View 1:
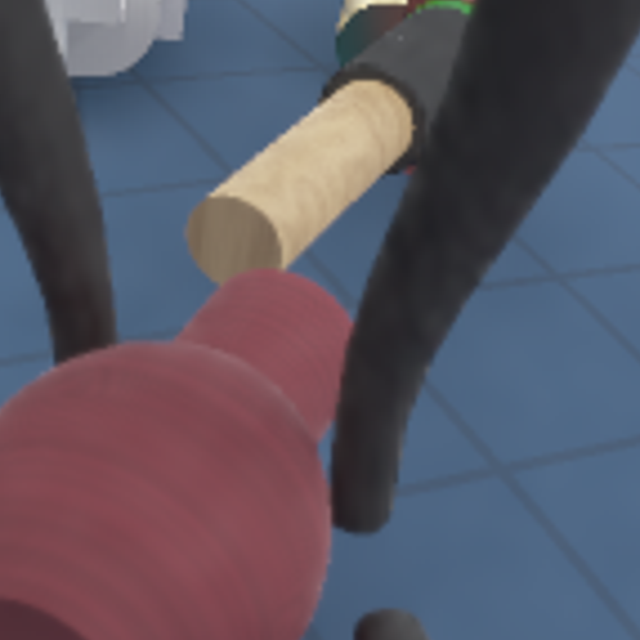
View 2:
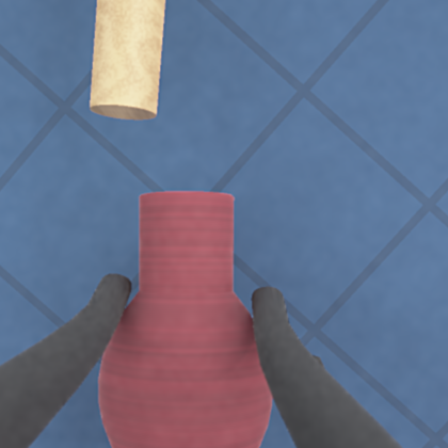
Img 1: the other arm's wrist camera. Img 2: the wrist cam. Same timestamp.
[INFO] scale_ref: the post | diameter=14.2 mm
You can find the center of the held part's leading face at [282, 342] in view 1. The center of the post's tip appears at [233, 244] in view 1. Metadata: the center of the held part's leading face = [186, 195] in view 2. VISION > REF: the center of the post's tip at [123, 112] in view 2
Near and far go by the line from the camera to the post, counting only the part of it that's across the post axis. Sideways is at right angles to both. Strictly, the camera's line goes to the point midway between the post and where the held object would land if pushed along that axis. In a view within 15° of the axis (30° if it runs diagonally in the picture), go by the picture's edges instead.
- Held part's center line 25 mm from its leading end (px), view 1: [201, 452]
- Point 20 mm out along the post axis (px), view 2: [116, 206]
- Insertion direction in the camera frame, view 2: [0.08, -0.99, -0.09]
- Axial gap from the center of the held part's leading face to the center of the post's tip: 16.6 mm
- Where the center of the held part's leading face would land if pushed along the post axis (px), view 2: [192, 118]
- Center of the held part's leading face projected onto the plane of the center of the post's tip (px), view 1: [335, 286]

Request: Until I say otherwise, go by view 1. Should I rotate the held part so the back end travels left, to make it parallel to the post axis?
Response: Yes
